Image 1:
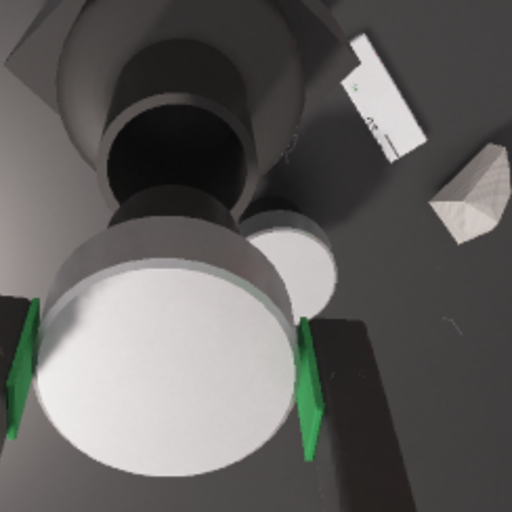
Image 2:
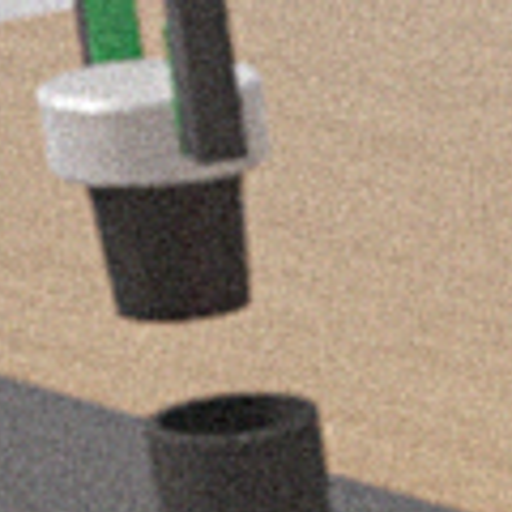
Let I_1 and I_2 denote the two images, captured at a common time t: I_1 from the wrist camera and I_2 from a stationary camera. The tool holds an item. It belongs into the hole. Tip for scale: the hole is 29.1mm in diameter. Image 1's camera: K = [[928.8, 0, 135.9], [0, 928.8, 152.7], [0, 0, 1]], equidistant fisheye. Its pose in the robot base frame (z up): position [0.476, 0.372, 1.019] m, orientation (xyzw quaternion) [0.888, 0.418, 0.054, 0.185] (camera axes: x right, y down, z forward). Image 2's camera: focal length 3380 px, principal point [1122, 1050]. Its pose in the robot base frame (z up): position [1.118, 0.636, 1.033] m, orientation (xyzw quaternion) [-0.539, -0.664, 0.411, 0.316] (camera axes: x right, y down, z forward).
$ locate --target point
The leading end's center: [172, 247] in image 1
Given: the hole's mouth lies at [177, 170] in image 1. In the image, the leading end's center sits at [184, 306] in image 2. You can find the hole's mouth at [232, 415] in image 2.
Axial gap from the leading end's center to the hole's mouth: 22.5 mm
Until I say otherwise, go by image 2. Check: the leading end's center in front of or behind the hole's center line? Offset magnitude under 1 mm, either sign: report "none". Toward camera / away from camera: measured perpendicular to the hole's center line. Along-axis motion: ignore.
In front
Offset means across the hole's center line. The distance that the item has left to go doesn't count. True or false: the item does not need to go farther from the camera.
False
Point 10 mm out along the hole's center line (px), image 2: [224, 364]
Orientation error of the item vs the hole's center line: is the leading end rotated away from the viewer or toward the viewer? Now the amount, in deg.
0 deg
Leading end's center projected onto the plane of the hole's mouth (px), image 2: [201, 420]
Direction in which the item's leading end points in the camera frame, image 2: [0.02, 0.89, 0.46]
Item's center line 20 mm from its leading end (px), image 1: [169, 302]
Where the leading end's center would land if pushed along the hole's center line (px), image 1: [175, 197]
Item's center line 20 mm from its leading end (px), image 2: [168, 200]
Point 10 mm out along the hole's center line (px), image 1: [176, 190]
